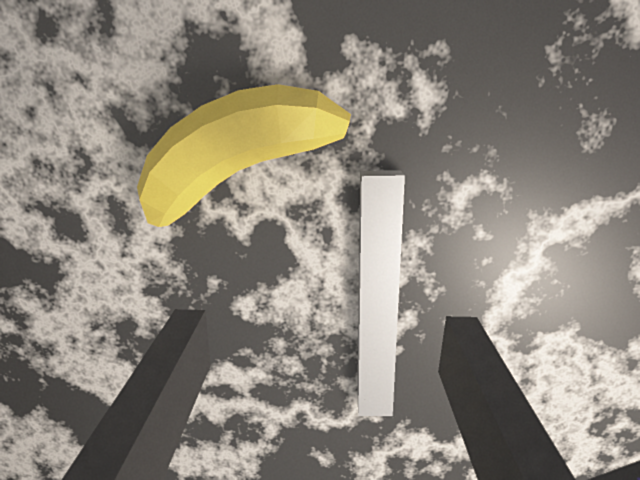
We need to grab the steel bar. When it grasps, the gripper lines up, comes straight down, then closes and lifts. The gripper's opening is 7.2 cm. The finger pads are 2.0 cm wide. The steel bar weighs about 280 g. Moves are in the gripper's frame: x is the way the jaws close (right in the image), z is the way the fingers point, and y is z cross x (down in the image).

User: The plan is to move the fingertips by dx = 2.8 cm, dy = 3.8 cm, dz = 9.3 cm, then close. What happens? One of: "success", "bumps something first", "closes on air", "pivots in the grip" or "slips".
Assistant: success
